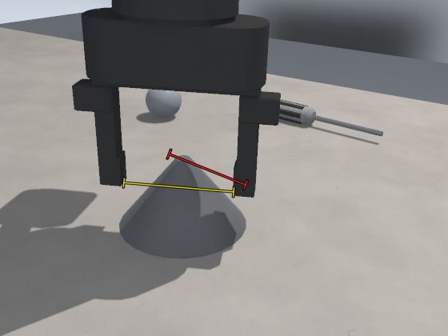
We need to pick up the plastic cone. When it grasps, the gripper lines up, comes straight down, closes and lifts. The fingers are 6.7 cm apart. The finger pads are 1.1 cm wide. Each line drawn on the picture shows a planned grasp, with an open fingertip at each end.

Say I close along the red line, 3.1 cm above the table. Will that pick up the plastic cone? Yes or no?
No
